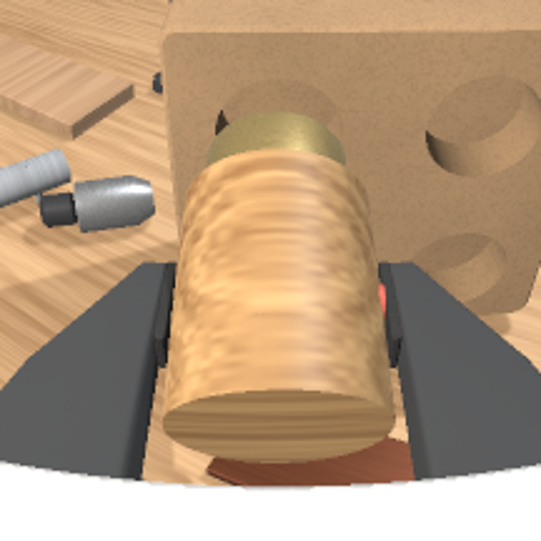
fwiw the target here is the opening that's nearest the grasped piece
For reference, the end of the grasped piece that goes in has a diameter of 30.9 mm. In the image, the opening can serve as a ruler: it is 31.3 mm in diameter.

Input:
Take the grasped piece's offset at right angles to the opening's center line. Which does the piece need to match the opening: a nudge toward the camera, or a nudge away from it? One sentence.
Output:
It needs a nudge away from the camera.

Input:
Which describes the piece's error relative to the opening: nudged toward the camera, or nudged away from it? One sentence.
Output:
It's nudged toward the camera.

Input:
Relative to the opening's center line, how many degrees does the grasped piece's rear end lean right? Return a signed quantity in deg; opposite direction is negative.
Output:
0.6

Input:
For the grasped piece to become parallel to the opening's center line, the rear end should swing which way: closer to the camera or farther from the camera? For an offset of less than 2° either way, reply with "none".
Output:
Closer

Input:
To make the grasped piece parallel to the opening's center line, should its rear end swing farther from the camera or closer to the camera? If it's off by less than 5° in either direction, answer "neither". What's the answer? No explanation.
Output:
Closer
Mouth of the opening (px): (279, 133)
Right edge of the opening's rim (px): (343, 133)
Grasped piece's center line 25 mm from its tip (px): (276, 247)
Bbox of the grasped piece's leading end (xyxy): [211, 111, 340, 197]
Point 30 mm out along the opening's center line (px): (279, 214)
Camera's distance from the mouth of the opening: 16.7 cm
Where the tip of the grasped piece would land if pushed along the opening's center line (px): (276, 124)
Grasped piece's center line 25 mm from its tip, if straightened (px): (275, 232)
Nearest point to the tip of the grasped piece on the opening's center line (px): (279, 166)
